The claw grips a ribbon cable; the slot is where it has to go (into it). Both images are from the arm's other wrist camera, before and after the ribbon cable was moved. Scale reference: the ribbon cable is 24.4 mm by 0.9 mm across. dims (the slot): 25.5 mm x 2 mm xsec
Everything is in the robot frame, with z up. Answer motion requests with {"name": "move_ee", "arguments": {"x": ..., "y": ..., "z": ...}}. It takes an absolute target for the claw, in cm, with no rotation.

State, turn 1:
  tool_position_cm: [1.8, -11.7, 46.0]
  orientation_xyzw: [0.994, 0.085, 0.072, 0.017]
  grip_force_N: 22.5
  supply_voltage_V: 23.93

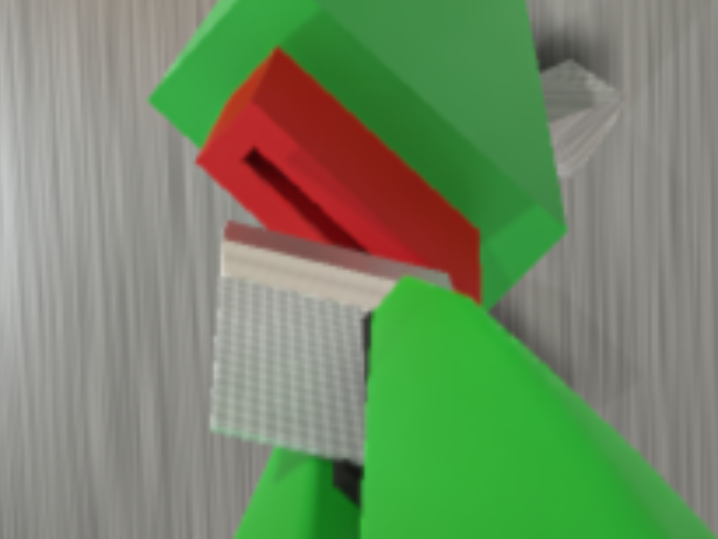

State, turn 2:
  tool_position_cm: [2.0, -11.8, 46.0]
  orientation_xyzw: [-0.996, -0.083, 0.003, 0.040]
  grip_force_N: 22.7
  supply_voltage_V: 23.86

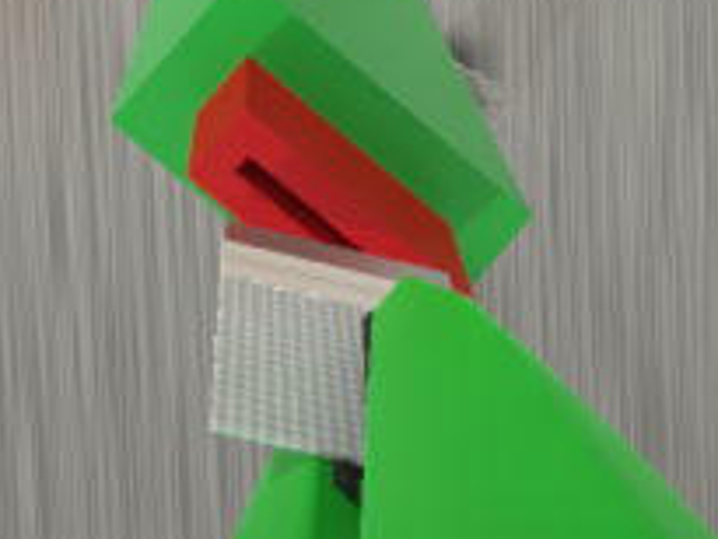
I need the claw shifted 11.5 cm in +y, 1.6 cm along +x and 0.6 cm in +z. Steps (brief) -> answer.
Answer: Now at [2.0, -11.8, 46.0]
Move by [1.6, 11.5, 0.6]
x: 2.0 + 1.6 = 3.6
y: -11.8 + 11.5 = -0.3
z: 46.0 + 0.6 = 46.6
Final answer: {"name": "move_ee", "arguments": {"x": 3.6, "y": -0.3, "z": 46.6}}
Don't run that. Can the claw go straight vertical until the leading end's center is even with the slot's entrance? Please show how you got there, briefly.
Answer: Now at [2.0, -11.8, 46.0]
Move by [0.0, 0.0, -0.2]
x: 2.0 + 0.0 = 2.0
y: -11.8 + 0.0 = -11.8
z: 46.0 - 0.2 = 45.8
Final answer: {"name": "move_ee", "arguments": {"x": 2.0, "y": -11.8, "z": 45.8}}
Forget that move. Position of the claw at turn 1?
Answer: [1.8, -11.7, 46.0]
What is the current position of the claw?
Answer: [2.0, -11.8, 46.0]
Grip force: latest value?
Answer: 22.7 N
